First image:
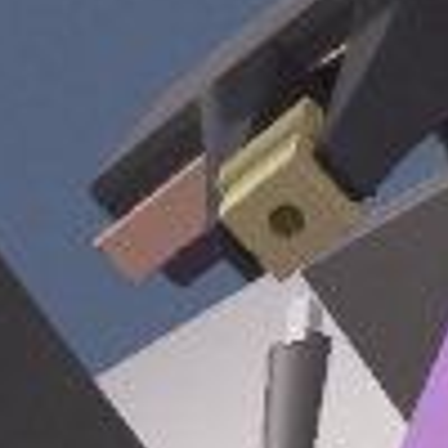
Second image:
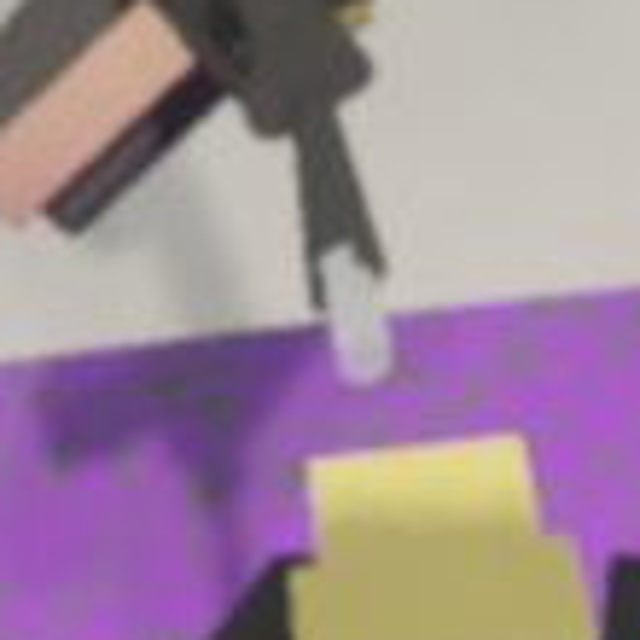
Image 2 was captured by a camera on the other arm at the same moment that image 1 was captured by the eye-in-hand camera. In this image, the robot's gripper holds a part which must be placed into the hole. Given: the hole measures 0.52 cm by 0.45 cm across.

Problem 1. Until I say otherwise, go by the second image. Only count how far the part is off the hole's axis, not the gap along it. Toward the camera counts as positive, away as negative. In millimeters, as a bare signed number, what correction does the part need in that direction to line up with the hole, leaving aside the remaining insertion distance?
4
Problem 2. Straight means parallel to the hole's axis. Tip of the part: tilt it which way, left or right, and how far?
3° to the left
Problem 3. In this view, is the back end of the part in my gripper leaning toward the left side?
Yes
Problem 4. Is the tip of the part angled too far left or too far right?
Too far right
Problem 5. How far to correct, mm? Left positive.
-2 mm
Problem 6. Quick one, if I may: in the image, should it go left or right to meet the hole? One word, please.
right
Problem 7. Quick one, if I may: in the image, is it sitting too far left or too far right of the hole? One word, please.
left
